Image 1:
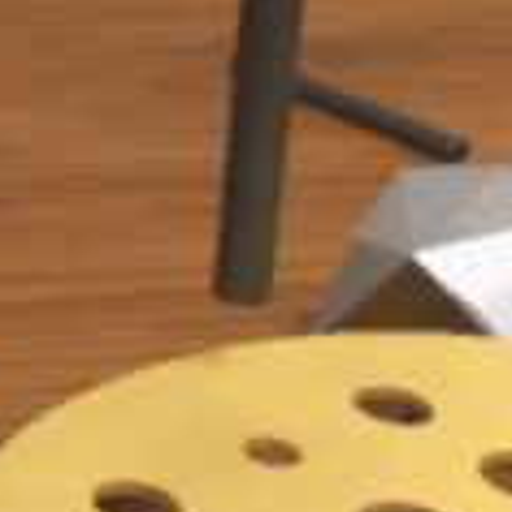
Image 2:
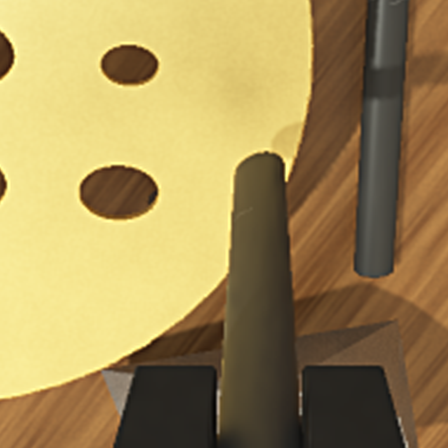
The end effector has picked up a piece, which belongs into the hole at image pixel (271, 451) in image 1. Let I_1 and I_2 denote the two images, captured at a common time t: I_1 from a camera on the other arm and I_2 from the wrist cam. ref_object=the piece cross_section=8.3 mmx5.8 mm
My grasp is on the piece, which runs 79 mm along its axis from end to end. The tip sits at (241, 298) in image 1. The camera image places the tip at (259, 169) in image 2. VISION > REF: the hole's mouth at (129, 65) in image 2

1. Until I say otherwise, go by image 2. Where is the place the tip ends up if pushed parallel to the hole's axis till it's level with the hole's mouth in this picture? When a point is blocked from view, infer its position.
(250, 143)
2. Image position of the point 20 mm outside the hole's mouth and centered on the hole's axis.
(130, 105)
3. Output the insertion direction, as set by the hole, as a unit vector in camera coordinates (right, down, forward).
[-0.12, -0.22, 0.97]
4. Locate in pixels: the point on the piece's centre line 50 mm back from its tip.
(259, 331)
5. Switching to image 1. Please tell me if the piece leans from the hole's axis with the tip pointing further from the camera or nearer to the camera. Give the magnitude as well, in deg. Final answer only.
Further, 5.8°
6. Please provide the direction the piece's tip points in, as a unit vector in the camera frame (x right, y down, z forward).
[-0.16, 0.84, 0.53]
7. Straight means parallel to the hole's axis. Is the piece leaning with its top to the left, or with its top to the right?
Top to the right
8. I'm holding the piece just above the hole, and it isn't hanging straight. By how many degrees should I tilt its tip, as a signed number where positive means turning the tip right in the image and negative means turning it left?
4.3°
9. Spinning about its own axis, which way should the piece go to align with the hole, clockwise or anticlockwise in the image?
It should go clockwise.
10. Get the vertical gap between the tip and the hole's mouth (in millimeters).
11.5 mm
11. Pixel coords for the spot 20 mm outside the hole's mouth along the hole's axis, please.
(275, 314)
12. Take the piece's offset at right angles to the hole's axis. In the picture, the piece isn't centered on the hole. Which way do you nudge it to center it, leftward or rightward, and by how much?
Rightward, 4.5 mm
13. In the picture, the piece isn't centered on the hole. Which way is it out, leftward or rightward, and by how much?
Leftward, 4.5 mm
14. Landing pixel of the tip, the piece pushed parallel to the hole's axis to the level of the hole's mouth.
(239, 371)
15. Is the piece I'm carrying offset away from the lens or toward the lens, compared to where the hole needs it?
It's offset away from the lens.
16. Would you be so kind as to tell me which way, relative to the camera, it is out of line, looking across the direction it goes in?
Away from the camera
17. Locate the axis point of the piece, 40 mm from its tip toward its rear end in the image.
(268, 32)
